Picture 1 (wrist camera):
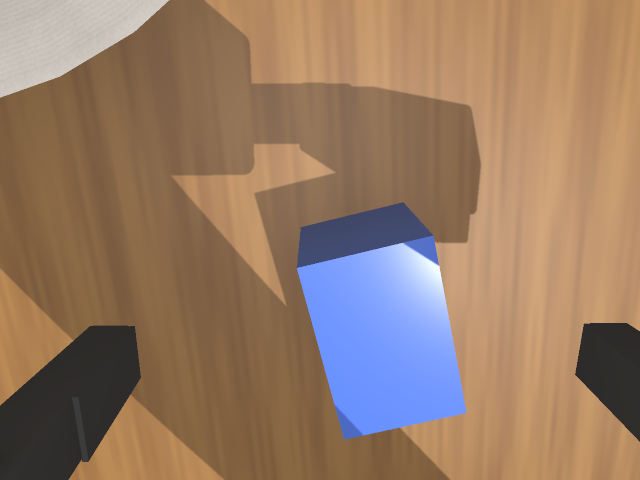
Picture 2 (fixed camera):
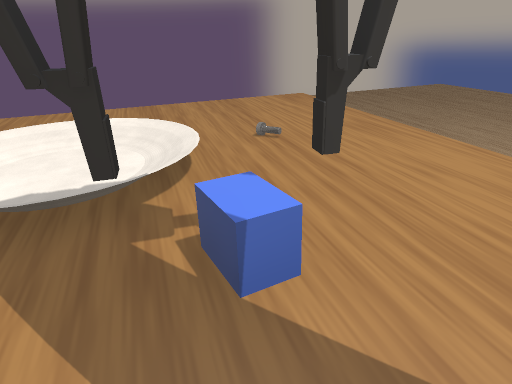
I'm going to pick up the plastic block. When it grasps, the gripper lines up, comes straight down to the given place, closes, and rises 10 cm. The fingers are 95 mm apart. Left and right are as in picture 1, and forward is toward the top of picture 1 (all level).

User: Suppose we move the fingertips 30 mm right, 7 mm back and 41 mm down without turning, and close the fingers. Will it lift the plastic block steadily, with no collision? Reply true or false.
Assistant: true
